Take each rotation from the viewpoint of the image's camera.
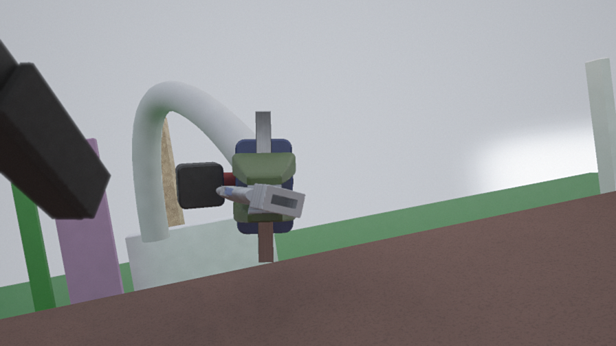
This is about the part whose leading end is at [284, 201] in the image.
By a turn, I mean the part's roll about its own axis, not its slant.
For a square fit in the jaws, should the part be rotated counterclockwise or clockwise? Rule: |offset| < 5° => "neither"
counterclockwise
